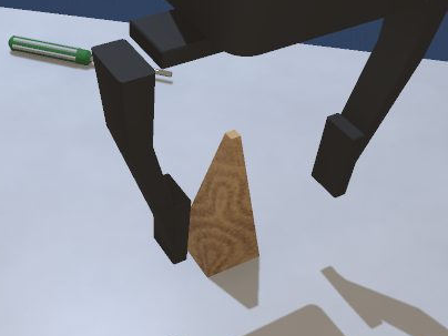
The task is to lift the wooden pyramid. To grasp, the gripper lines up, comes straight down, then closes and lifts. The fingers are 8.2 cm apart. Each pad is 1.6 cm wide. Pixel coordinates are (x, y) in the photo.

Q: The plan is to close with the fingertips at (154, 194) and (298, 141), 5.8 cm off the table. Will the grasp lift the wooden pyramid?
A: Yes
